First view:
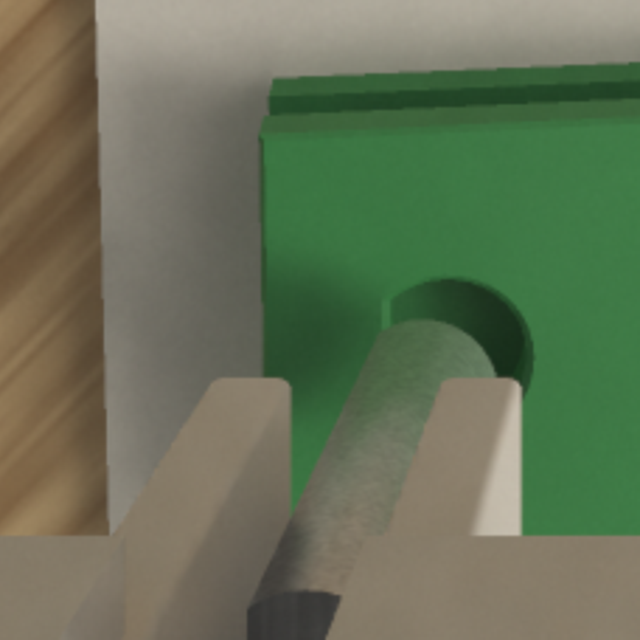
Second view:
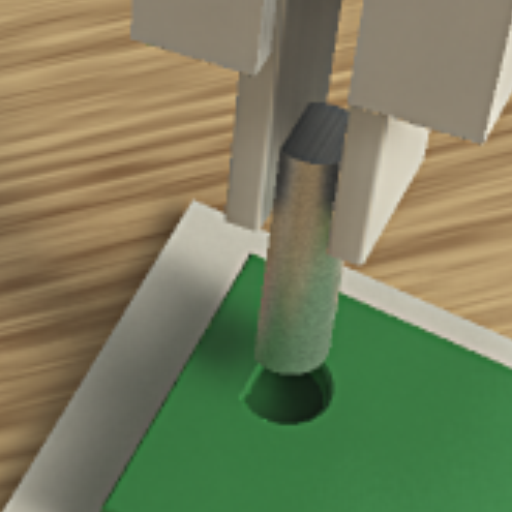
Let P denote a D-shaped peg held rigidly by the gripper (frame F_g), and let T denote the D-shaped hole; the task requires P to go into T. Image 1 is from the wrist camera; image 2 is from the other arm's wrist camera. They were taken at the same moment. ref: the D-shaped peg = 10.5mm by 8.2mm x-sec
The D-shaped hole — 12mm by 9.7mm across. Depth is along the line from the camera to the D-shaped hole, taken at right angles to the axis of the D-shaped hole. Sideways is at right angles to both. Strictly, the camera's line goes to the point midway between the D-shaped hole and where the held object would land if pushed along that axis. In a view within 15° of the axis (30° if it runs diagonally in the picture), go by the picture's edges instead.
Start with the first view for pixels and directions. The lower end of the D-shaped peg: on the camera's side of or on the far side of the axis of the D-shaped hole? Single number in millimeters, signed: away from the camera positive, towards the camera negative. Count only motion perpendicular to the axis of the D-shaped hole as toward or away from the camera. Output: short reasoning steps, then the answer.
The first view: tip at (422, 396), D-shaped hole at (443, 363)
The second view: tip at (288, 343), D-shaped hole at (284, 383)
Let g be the gap along the axis, d the offset away from the first view's camera, and s the offset to the right in the first view
s ≈ -1.4 mm
In the first view it looks 2.1 mm out along the axis: 0.46 g + 0.89 d + 0.01 s = 2.1
In the second view it looks 5.0 mm out along the axis: 0.56 g - 0.82 d - 0.14 s = 5.0
Solving: g = 6.9 mm, d = -1.2 mm
Answer: -1.2
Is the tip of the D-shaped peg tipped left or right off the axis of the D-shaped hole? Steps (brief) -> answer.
Tip at (422, 396)
10 mm back along its center line: (396, 461)
If it were straight, that would be at (419, 476)
The difference has a component of 23.1 px left
At about 15.91 px/mm, that's 23.1 / 15.91 = 1.5 mm
Its tail end leans asin(1.5 / 10) = 9° that way, so its tip points right
Answer: Right
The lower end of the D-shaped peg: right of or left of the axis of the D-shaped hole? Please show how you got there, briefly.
Tip at (422, 396), D-shaped hole at (443, 363)
Gap along the axis ≈ 6.8 mm
Pushed straight in, it lands at (424, 348)
Its miss has a component of 19.5 px left
Scale that way ≈ 14.04 px/mm
Offset = 19.5 / 14.04 = 1.4 mm
Answer: Left
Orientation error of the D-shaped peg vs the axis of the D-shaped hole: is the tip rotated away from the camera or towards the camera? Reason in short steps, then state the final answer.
Tip at (422, 396)
10 mm back along its center line: (396, 461)
If it were straight, that would be at (419, 476)
The difference has a component of 13.9 px towards the camera
At about 15.02 px/mm, that's 13.9 / 15.02 = 0.9 mm
Its tail end leans asin(0.9 / 10) = 5° that way, so its tip points away from the camera
Answer: Away
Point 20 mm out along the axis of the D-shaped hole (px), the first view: (440, 521)
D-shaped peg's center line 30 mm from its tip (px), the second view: (313, 172)
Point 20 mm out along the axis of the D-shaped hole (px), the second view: (314, 296)
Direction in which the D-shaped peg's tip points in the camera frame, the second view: [0.08, 0.60, 0.80]
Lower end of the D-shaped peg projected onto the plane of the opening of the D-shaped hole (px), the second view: (278, 372)
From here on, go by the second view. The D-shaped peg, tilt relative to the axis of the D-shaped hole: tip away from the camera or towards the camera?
Towards
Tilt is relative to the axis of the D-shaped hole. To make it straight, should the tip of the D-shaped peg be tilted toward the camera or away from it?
The tip should be tilted 7° away from the camera.
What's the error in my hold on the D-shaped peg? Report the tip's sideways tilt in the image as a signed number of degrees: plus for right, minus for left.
7°
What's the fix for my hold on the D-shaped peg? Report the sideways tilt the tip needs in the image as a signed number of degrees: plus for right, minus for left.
-7°
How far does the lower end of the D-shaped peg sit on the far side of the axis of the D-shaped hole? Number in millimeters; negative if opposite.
1.4
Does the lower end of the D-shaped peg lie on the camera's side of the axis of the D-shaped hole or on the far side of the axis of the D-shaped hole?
Far side
